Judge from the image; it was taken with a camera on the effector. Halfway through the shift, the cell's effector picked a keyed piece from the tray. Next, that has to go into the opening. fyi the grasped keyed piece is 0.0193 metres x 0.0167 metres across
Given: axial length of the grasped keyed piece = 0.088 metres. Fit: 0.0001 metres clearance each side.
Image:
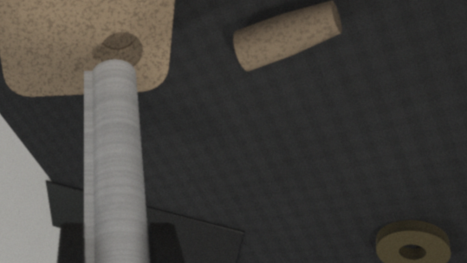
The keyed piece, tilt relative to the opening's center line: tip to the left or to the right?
right
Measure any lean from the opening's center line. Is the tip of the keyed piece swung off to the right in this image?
Yes.
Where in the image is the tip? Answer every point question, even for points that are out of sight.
(113, 75)
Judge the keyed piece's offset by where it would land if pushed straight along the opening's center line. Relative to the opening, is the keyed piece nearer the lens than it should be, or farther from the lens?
Farther
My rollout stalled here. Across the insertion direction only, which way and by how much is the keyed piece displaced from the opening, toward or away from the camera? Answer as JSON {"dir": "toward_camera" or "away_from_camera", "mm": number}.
{"dir": "away_from_camera", "mm": 2}
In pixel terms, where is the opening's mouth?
(121, 52)
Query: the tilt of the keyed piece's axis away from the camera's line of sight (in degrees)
47.7°
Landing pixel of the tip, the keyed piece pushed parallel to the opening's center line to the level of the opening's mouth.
(111, 58)
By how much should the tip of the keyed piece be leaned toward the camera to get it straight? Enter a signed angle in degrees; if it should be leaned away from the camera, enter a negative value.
-15.0°
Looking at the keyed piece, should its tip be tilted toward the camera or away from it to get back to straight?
away
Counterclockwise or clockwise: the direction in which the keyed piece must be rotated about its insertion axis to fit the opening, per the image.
counterclockwise
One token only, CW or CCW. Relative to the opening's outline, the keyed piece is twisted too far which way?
CW
